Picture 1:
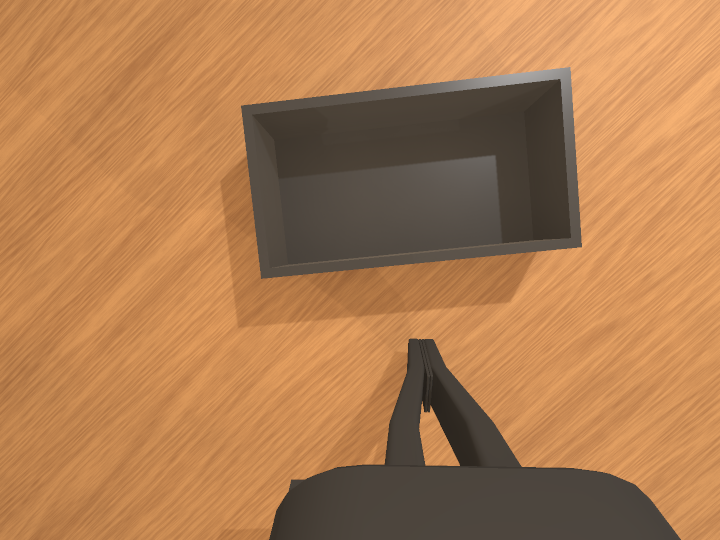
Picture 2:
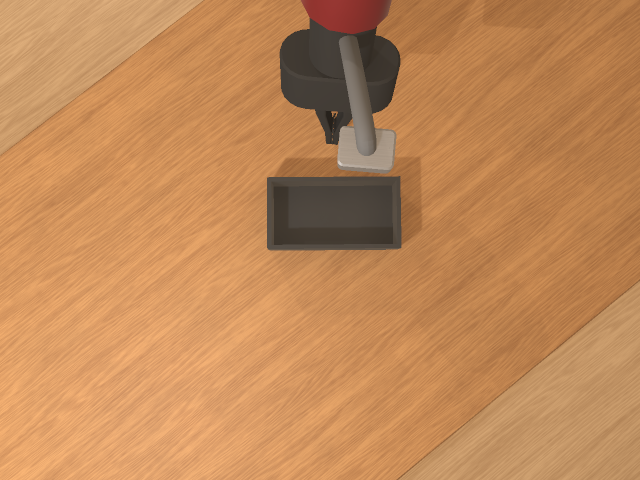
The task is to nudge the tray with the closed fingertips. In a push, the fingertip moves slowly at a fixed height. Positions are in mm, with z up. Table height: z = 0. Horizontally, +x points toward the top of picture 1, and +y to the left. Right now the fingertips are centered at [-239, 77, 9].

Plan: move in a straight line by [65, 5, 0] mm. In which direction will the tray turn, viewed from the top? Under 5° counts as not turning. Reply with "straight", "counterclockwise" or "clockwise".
straight

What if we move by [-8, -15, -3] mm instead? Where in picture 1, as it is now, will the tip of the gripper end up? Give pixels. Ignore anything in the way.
[450, 371]
